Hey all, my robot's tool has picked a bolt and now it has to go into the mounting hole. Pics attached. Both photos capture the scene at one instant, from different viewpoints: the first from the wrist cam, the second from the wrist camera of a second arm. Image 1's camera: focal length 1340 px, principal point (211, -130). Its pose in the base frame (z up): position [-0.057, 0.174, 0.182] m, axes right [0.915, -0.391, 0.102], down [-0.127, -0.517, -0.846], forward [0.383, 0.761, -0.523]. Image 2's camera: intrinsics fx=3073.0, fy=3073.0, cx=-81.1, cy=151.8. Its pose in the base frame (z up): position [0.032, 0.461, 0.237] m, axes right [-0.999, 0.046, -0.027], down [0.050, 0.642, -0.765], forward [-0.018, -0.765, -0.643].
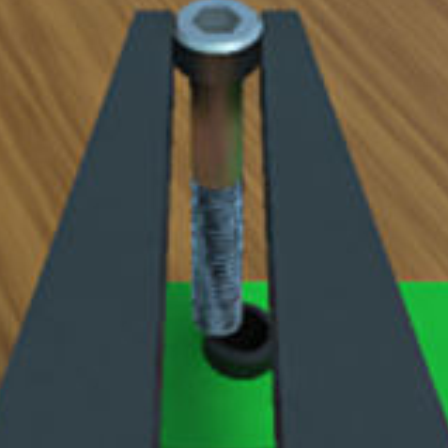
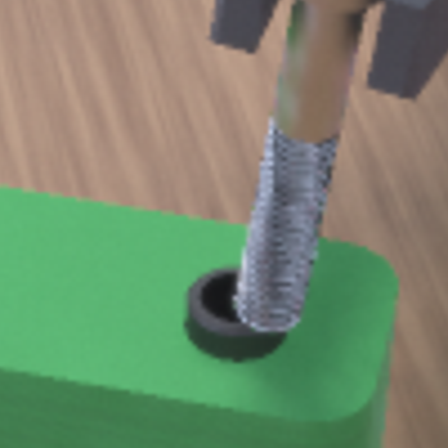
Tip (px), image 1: (217, 317)
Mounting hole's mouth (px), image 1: (242, 329)
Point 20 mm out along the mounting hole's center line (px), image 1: (263, 208)
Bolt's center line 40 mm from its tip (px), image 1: (216, 46)
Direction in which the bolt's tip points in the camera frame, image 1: [0.00, 0.87, 0.49]
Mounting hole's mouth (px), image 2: (237, 297)
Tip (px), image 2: (268, 309)
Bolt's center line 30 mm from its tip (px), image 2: (319, 54)
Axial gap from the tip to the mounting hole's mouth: 0.5 mm
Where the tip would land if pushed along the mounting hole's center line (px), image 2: (268, 313)
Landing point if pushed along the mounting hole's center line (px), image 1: (216, 320)

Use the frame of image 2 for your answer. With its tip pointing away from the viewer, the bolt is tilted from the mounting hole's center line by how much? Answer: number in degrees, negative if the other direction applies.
3

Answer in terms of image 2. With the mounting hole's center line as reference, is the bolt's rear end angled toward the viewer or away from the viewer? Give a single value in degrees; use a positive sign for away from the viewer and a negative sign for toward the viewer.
-3

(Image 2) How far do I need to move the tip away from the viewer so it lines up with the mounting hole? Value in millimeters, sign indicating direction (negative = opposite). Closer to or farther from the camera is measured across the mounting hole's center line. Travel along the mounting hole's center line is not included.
1.8

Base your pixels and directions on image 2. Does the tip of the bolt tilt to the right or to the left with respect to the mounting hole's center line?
Left

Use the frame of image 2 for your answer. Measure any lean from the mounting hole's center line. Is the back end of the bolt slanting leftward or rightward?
It slants rightward.

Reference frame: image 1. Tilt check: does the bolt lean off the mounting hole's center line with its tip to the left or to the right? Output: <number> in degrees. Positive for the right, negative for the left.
6

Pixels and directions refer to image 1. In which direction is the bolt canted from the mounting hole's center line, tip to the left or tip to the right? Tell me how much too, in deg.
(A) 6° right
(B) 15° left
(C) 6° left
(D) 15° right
A
